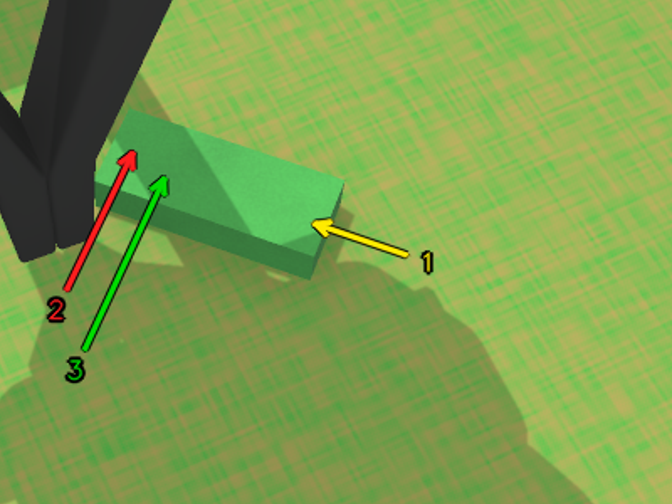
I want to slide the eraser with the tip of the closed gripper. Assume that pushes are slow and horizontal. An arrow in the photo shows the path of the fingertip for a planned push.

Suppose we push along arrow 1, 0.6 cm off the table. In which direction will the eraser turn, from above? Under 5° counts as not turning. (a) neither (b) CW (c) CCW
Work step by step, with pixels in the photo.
The push goes from (406, 254) to (315, 223).
In the photo, it goes mostly left.
The center of mass is at (218, 193).
The push's line passes through the center of mass.
Pushing left, through the center of mass, slides it with almost no turn.
Answer: a
